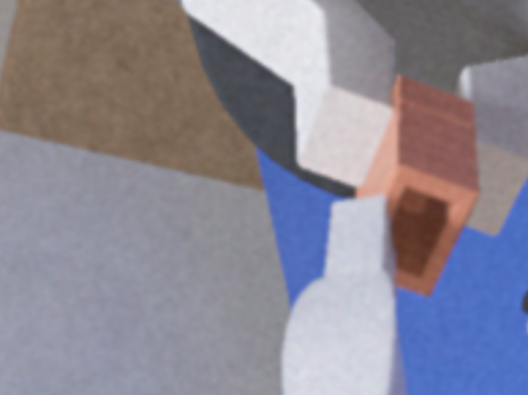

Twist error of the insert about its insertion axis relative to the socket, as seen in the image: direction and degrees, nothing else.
counterclockwise 30°
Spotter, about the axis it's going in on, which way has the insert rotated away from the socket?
Counterclockwise
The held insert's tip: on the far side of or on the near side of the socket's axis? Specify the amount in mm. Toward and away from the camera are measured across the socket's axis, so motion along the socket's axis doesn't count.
Near side, 0.6 mm
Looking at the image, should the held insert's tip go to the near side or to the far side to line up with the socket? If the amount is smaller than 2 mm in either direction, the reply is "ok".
ok
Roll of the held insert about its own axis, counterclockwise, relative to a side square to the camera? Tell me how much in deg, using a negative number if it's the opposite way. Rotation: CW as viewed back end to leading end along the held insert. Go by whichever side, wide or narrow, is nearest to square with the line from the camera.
12
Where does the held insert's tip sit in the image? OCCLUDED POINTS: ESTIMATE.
(365, 236)
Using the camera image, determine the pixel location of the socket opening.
(413, 234)
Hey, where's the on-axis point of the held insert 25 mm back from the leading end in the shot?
(356, 370)
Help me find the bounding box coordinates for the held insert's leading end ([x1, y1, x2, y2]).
[334, 195, 394, 276]
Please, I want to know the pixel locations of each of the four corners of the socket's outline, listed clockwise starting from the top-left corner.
(406, 187), (456, 205), (420, 279), (372, 263)
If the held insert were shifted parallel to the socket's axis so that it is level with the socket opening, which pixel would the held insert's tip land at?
(365, 229)
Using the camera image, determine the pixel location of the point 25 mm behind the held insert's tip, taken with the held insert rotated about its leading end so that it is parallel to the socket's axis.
(356, 370)
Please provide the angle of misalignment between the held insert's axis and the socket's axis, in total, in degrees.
0 degrees
